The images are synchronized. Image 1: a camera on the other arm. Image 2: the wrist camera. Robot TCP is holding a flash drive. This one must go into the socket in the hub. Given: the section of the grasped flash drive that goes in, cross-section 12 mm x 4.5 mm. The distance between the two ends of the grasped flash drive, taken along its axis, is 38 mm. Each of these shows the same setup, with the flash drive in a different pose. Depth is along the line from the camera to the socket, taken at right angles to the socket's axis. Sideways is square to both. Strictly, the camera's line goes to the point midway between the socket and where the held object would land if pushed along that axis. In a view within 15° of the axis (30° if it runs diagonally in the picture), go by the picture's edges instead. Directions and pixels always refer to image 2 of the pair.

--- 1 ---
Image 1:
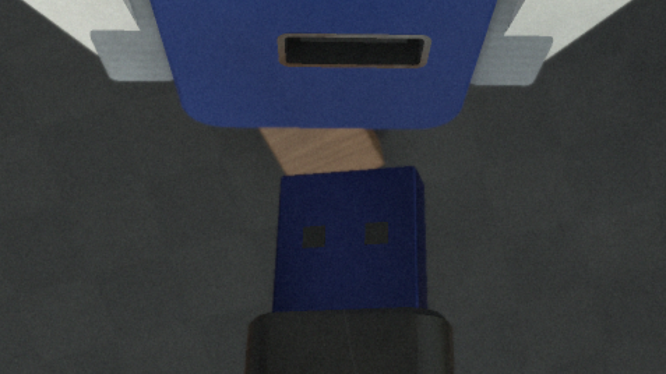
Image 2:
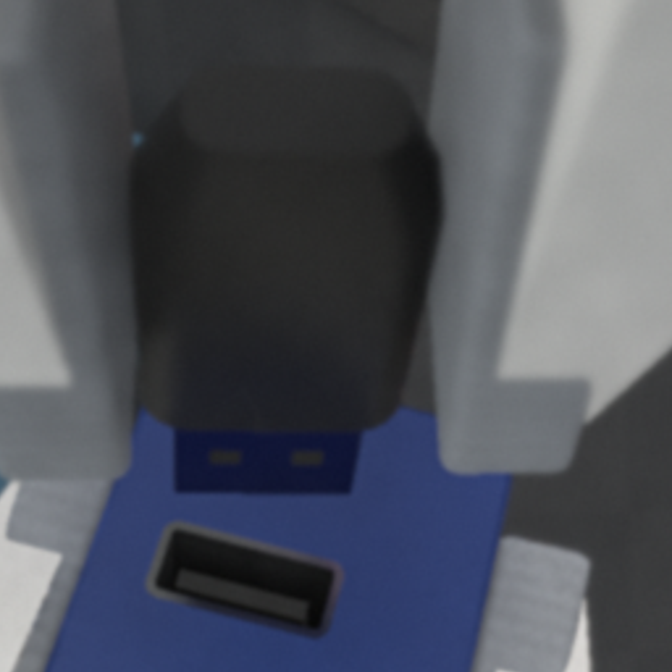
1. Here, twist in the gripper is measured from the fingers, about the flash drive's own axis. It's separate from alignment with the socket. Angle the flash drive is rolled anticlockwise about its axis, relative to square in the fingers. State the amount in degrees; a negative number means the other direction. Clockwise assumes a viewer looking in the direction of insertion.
0
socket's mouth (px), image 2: [245, 579]

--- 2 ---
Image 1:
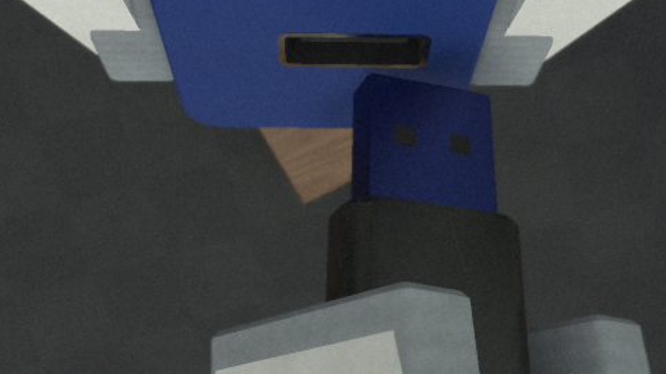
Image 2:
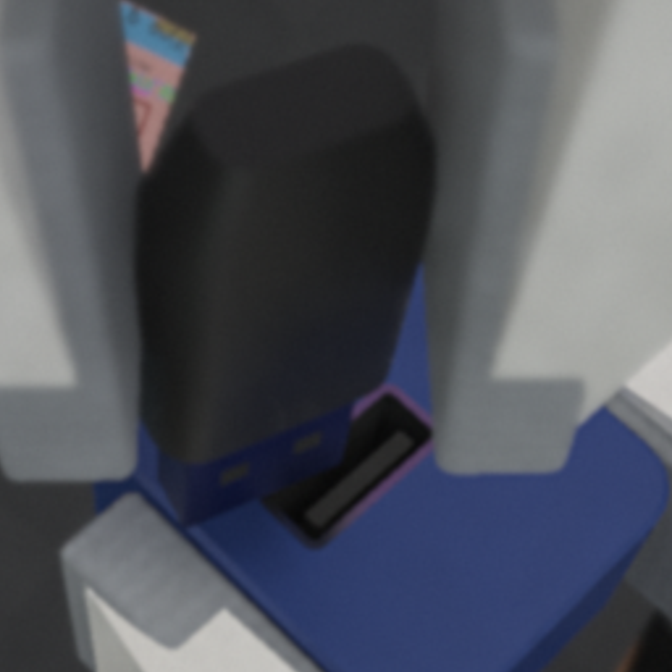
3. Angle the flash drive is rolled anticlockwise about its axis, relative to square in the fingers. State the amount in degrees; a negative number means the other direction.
27
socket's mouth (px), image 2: [352, 464]

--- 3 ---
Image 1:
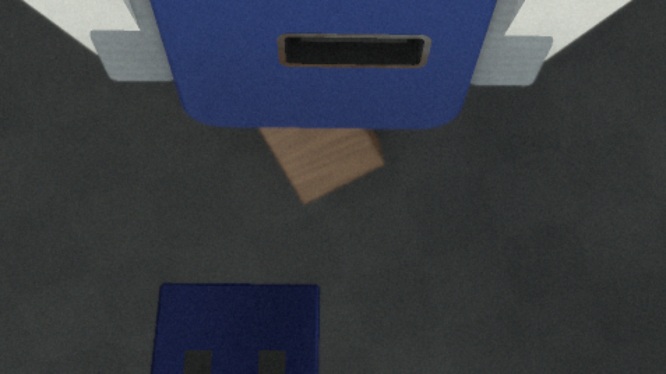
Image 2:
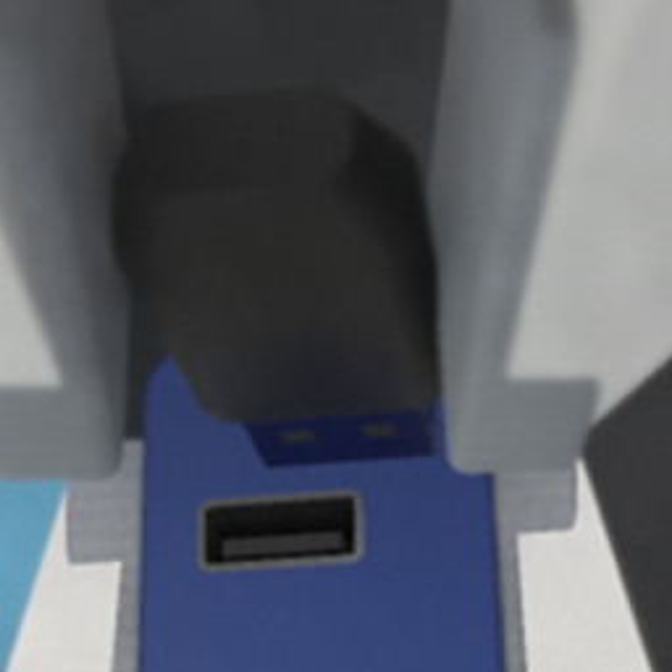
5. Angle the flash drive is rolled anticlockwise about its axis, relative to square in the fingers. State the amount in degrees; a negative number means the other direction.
0
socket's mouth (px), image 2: [279, 530]

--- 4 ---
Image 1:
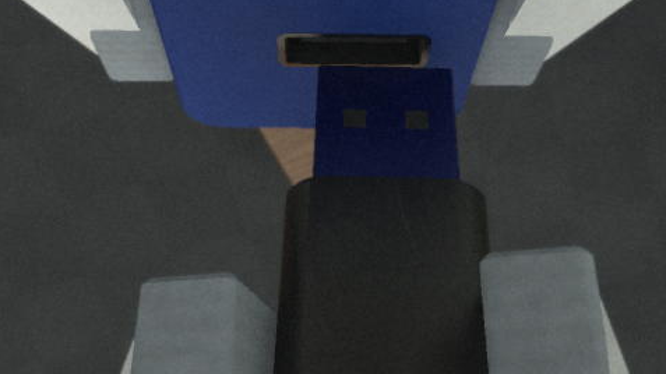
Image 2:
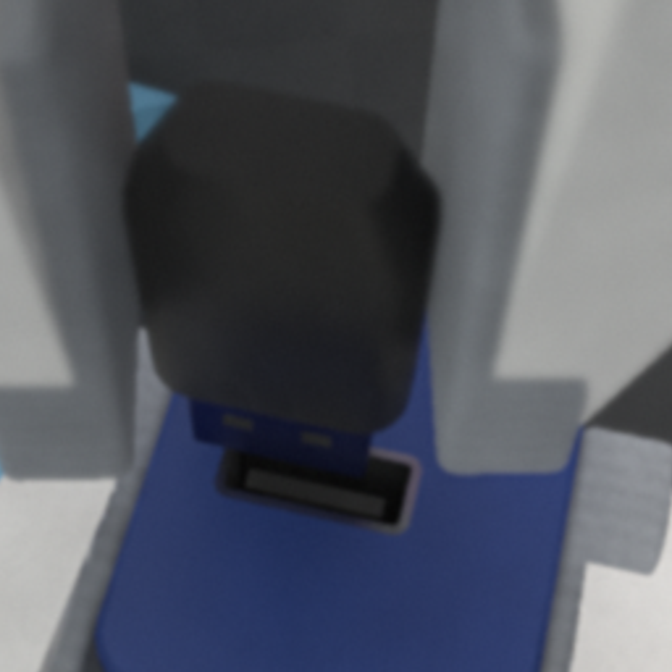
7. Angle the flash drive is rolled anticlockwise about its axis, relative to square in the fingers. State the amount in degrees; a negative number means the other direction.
-14
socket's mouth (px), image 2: [318, 476]

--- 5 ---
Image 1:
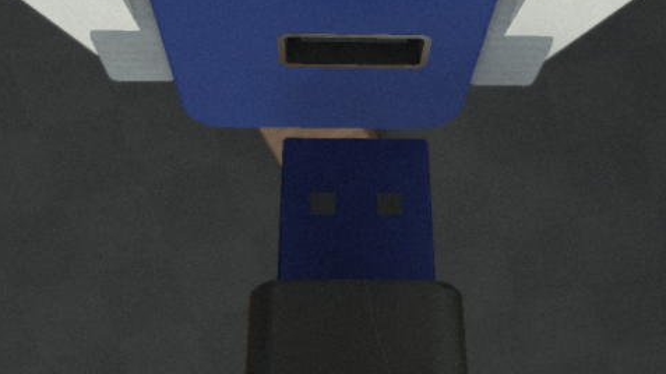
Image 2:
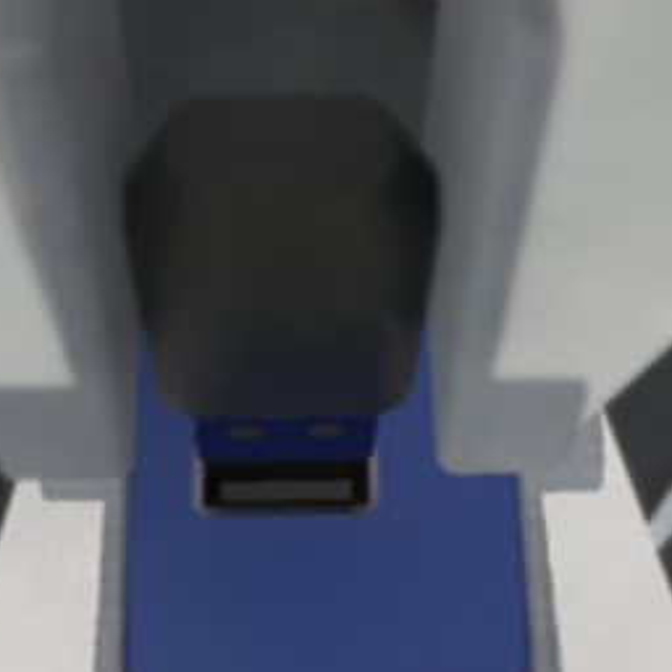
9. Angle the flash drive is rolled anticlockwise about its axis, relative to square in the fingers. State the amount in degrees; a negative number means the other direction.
0
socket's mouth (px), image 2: [286, 475]

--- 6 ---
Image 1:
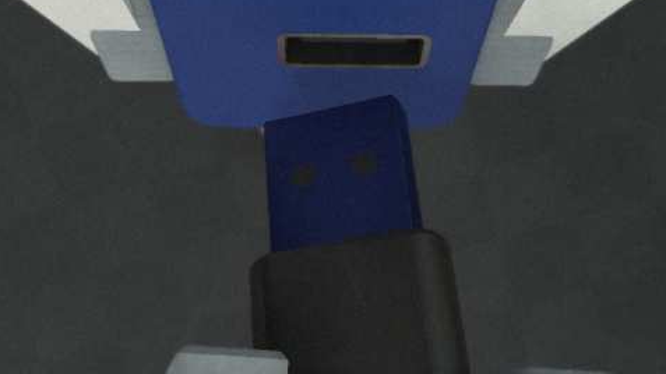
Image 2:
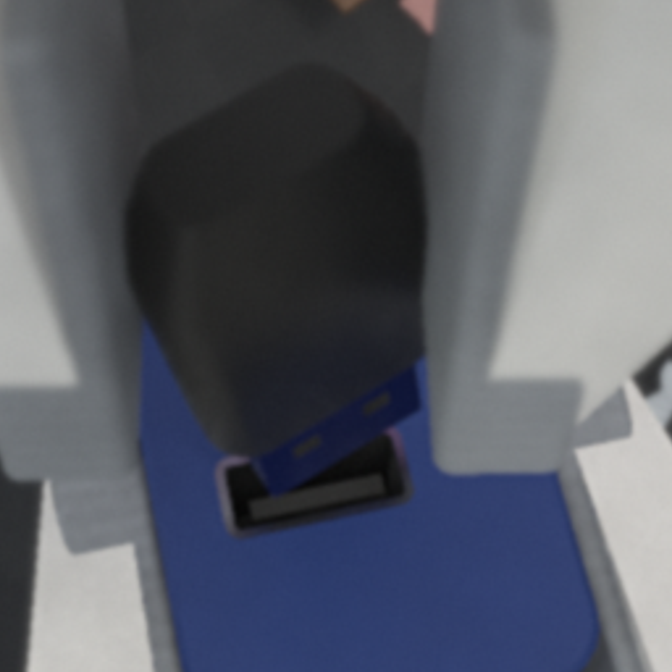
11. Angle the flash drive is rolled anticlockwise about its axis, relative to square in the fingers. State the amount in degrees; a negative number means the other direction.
30
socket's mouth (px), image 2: [314, 481]
